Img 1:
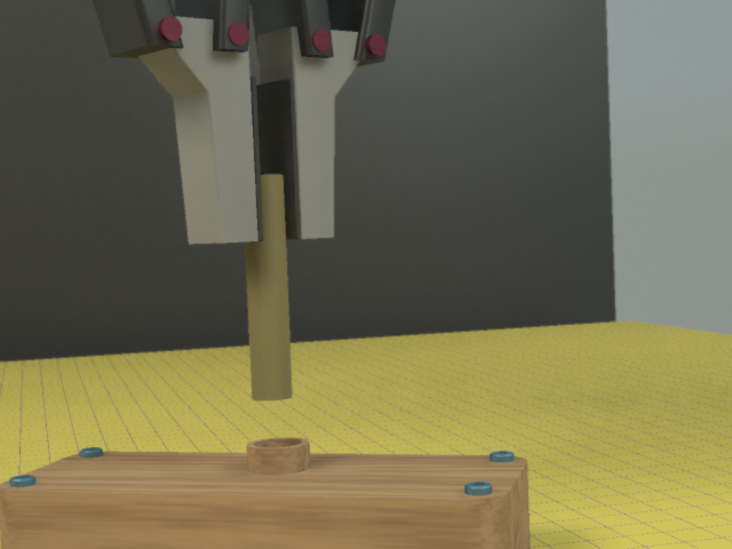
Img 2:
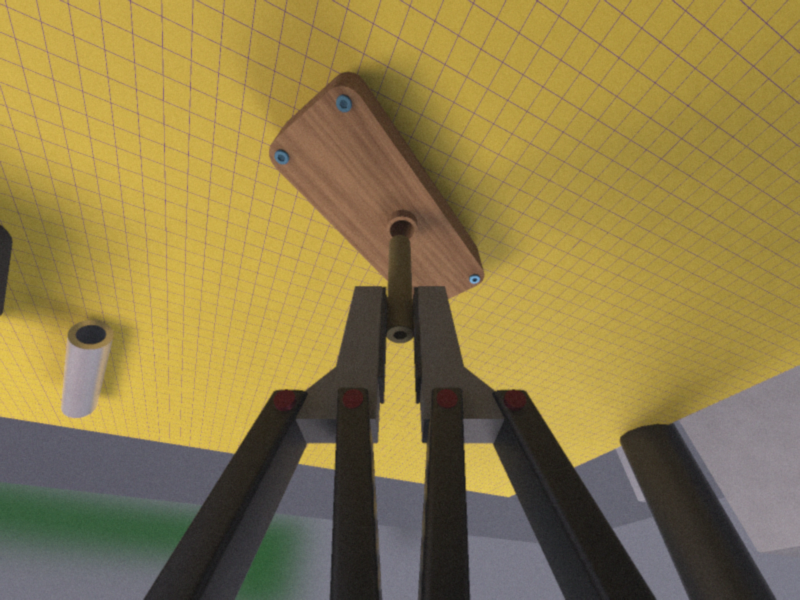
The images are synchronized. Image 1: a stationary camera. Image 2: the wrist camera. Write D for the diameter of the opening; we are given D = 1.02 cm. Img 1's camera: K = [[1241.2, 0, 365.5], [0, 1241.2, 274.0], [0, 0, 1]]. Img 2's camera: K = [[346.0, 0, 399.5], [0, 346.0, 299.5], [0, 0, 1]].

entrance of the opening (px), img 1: [278, 443]
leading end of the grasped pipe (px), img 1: [272, 397]
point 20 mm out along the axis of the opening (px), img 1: [273, 347]
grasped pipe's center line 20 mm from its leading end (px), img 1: [268, 301]
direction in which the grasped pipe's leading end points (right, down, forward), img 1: [0.04, 1.00, 0.04]
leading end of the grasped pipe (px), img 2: [399, 243]
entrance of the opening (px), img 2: [401, 230]
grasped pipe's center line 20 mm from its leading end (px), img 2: [399, 277]
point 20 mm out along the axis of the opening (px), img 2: [402, 261]
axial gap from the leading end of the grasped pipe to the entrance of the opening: 9.5 mm
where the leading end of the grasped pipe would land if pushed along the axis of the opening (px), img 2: [399, 230]
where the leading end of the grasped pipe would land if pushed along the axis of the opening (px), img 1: [274, 443]
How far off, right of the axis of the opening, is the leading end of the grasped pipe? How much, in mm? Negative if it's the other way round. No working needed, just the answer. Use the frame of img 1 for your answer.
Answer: -0.8
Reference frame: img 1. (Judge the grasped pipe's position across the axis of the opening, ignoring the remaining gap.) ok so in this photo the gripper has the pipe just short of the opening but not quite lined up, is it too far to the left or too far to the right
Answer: too far to the left
